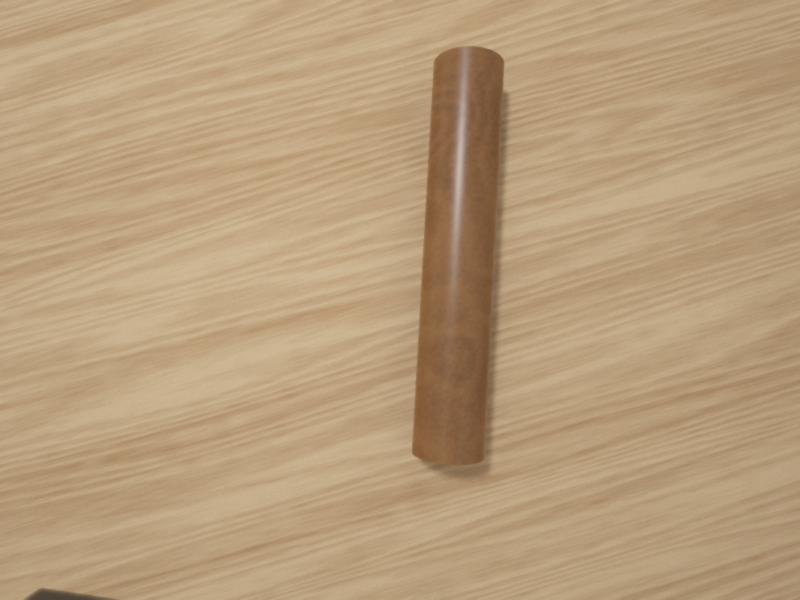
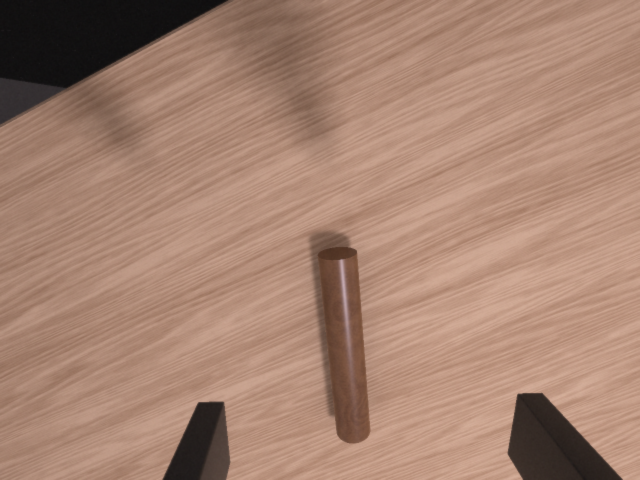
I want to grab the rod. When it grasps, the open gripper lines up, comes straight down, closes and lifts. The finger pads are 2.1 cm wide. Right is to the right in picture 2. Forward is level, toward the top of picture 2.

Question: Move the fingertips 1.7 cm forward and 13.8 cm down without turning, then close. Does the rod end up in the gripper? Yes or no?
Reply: No

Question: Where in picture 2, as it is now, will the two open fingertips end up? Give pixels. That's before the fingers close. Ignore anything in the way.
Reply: [272, 235] and [400, 233]

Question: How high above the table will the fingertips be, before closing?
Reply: 0.6 cm

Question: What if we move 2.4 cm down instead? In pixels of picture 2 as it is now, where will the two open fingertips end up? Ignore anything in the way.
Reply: [242, 378] and [476, 372]

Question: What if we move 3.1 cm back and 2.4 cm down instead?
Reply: [247, 451] and [465, 444]

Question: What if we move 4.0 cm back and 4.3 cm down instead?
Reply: [256, 429] and [445, 423]

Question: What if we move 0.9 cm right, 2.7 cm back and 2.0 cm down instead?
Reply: [272, 452] and [497, 445]
